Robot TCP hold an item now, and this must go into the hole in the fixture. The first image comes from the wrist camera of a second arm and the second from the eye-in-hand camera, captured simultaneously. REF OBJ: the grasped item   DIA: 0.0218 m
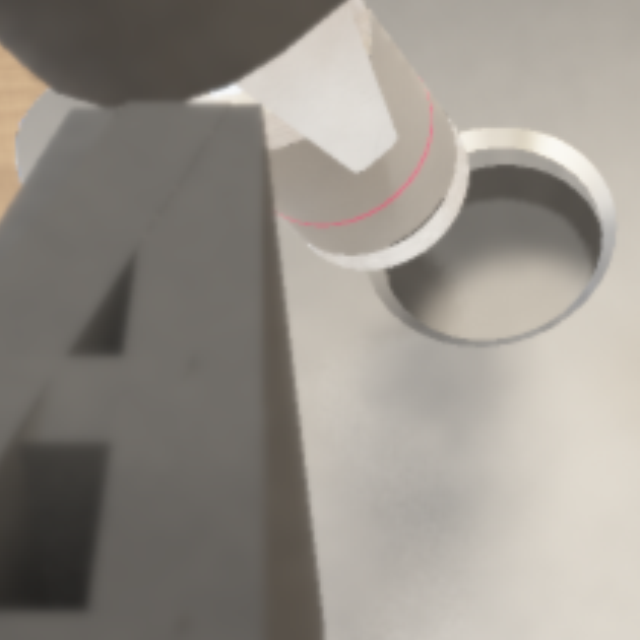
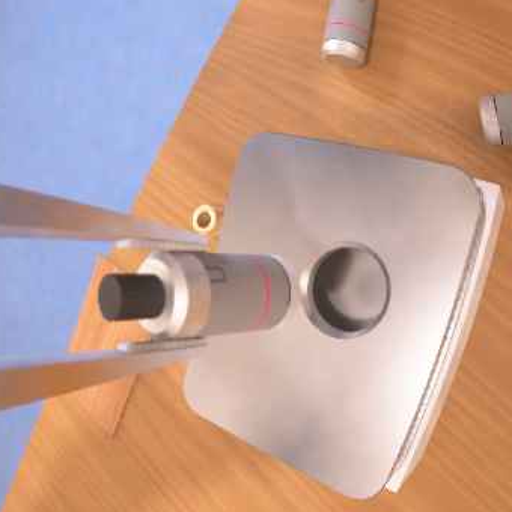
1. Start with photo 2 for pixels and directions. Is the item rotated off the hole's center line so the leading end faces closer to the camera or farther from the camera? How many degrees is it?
closer, 12°
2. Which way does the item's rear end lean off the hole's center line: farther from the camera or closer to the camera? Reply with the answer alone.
farther
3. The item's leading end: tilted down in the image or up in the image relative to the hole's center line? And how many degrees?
up, 1°
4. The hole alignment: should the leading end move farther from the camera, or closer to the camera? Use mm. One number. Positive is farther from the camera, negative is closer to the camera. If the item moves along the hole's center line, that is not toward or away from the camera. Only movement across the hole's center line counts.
-12.0
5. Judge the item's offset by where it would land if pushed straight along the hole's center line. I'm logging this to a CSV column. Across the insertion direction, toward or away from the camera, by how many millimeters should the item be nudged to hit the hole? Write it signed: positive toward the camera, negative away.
12.0
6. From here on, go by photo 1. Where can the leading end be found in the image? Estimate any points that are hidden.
[385, 188]
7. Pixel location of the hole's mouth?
[490, 233]
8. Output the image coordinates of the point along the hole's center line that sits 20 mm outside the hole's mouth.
[469, 150]
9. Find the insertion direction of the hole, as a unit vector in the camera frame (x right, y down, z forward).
[0.03, 0.58, 0.82]
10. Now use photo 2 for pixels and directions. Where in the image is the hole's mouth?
[343, 289]
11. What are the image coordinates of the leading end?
[277, 291]
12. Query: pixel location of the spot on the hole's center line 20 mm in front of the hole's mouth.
[319, 289]
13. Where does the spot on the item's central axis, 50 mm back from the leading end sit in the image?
[135, 296]
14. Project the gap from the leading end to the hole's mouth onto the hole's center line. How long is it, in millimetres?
24.7 mm
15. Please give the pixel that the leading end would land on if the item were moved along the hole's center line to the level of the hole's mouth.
[311, 291]
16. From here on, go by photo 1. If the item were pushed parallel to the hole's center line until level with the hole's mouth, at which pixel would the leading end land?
[417, 289]
